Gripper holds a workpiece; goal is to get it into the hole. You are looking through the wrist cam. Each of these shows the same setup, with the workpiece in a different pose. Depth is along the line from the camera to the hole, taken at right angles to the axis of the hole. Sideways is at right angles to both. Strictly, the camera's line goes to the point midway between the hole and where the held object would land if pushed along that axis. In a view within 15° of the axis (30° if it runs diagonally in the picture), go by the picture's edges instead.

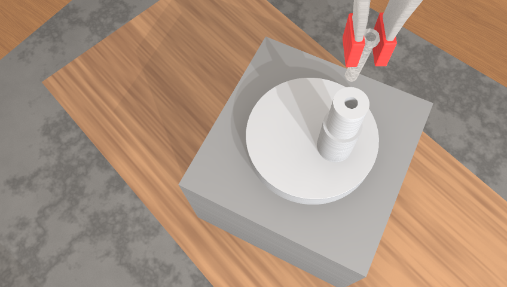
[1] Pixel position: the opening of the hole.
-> (351, 102)

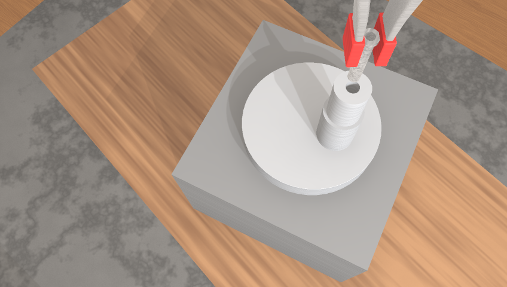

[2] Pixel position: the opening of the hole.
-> (352, 87)

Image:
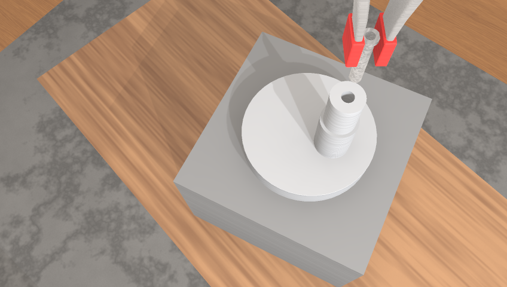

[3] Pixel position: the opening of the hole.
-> (348, 96)

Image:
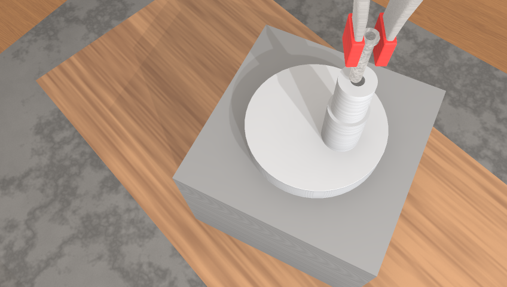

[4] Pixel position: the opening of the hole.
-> (357, 80)

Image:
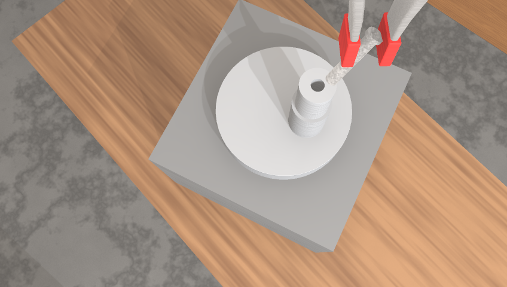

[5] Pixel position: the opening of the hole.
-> (317, 85)

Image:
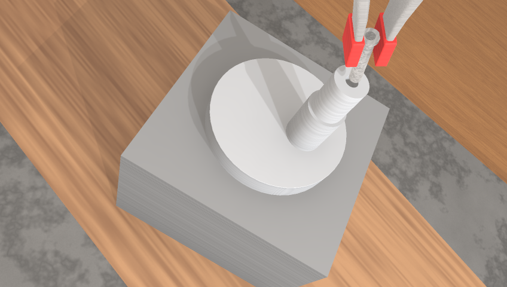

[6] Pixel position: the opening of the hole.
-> (352, 81)

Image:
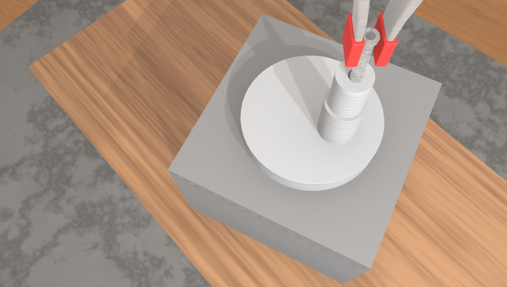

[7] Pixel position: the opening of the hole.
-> (355, 75)

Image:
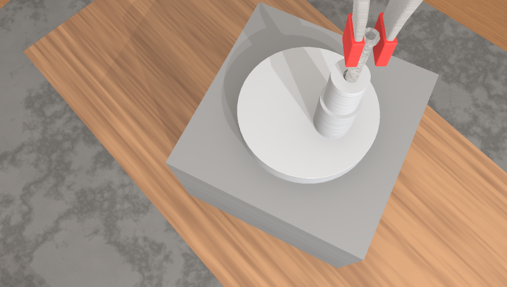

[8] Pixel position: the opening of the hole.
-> (350, 75)
